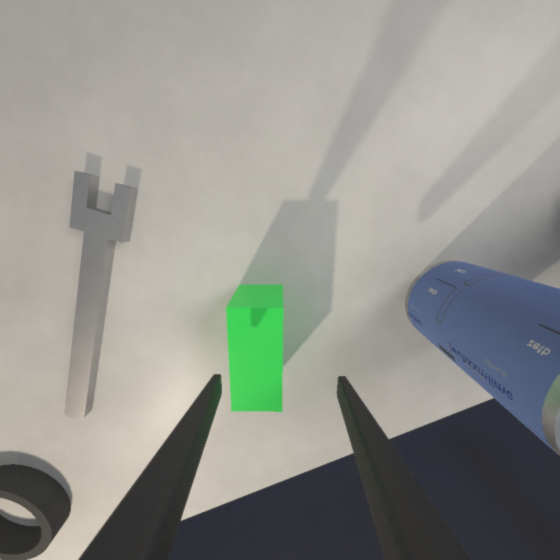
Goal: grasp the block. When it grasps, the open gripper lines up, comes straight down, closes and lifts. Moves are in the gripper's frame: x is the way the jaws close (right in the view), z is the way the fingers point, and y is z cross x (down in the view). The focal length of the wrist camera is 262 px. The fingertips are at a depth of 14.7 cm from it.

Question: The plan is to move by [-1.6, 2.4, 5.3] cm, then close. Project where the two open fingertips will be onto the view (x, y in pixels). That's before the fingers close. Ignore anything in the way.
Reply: [218, 366] and [301, 368]

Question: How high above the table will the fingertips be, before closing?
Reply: 2.3 cm

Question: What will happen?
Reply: It's held firmly, and lifts cleanly.

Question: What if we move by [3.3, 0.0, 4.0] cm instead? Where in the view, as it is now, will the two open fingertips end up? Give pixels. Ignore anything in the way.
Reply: [281, 348] and [372, 349]

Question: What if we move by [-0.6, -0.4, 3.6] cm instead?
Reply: [223, 344] and [317, 346]

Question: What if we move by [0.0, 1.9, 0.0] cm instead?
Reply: [223, 411] and [334, 413]
